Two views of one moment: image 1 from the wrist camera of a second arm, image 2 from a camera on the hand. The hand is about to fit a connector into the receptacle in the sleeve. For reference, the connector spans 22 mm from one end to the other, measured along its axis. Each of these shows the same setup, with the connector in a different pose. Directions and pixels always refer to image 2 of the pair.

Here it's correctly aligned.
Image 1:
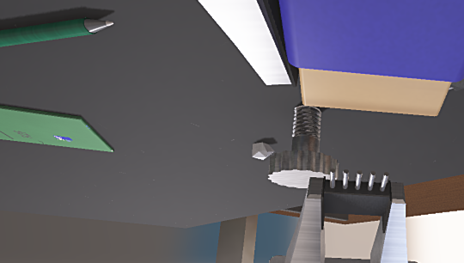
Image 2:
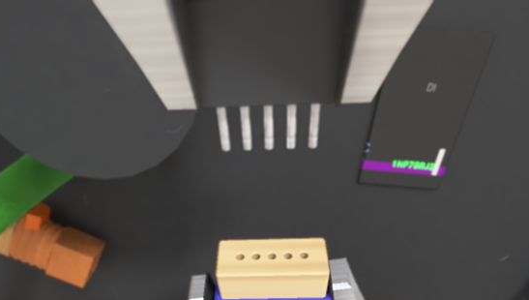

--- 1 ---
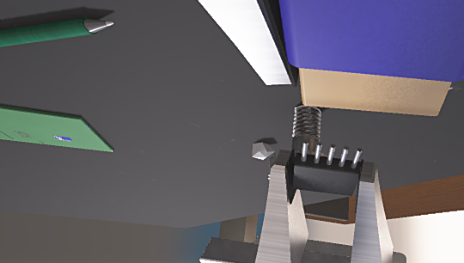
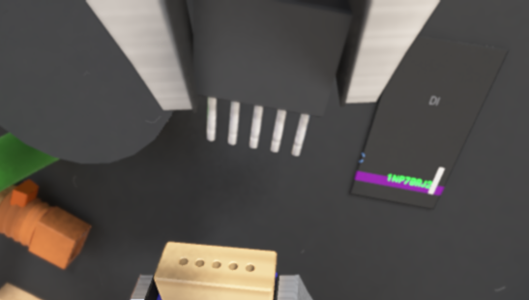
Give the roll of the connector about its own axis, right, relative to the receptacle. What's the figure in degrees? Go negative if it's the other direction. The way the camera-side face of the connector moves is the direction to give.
0.0

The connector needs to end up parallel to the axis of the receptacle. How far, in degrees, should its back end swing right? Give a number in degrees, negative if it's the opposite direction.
-7.3

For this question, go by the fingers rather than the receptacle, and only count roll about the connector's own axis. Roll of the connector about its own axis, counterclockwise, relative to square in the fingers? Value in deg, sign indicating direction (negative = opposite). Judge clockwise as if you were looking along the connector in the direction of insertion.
-6.7

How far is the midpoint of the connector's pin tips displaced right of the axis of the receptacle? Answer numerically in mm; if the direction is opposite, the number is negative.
8.4

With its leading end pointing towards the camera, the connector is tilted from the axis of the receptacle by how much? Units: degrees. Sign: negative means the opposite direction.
-2.3

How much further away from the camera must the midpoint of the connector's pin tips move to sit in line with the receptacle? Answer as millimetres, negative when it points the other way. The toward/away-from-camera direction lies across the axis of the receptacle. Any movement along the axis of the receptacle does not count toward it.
-4.0

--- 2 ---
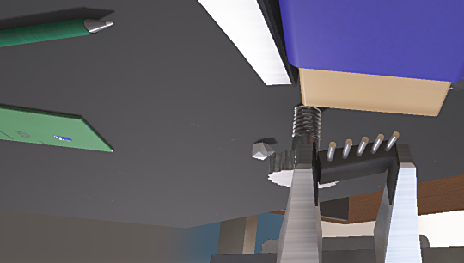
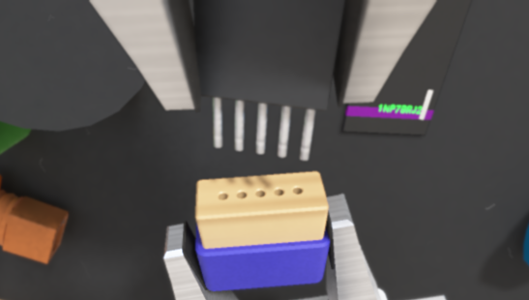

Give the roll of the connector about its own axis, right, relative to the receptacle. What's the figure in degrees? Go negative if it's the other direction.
-17.3

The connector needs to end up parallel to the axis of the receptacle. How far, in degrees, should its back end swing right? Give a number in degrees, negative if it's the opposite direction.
-4.8

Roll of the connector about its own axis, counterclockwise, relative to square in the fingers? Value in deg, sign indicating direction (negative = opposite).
-11.9

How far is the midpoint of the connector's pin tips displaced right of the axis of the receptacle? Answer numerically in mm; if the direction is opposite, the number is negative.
0.2

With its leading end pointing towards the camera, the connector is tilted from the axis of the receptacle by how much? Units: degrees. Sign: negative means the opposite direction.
13.9

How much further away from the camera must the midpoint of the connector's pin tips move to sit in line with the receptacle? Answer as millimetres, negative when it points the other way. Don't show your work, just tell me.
2.2

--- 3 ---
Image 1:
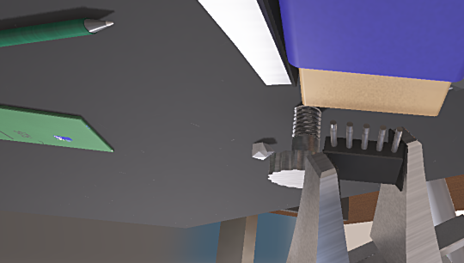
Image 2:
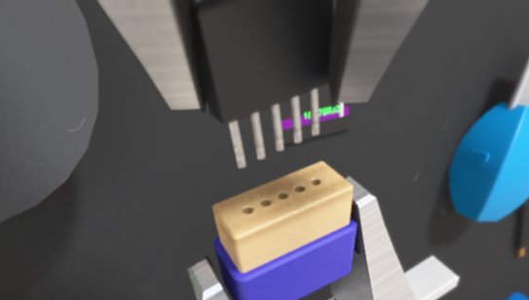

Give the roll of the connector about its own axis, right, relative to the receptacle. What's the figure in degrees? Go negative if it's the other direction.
2.8

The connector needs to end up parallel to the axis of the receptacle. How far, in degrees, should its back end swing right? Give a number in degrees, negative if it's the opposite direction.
3.1

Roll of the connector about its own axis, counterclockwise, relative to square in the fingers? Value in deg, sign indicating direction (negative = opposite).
30.5

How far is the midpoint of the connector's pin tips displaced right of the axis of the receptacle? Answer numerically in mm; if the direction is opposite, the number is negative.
0.0

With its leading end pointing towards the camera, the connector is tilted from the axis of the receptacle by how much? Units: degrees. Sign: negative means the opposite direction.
2.4

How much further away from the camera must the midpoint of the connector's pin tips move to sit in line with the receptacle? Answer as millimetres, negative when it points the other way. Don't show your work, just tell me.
0.0

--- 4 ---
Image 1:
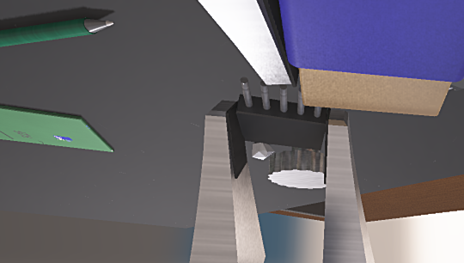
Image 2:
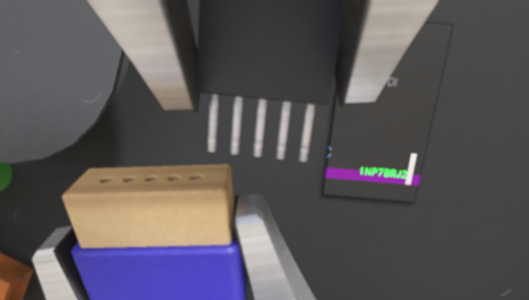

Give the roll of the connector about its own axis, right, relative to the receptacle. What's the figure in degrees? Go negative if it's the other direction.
-0.7

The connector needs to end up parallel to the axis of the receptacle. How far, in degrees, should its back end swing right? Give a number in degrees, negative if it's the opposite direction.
-9.6

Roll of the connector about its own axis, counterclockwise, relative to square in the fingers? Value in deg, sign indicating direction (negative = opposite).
0.0

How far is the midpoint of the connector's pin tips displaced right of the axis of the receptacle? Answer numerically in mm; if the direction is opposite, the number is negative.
16.5

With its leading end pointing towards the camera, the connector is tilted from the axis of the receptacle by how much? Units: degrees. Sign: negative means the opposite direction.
9.0
